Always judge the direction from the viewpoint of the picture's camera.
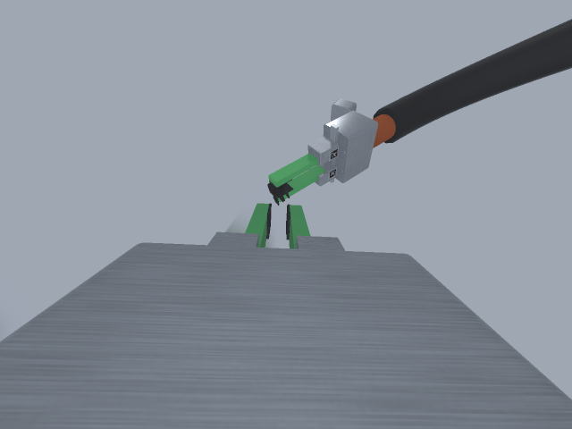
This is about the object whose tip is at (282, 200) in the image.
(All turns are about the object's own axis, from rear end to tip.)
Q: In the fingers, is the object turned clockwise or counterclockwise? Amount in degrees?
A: Counterclockwise, 23°
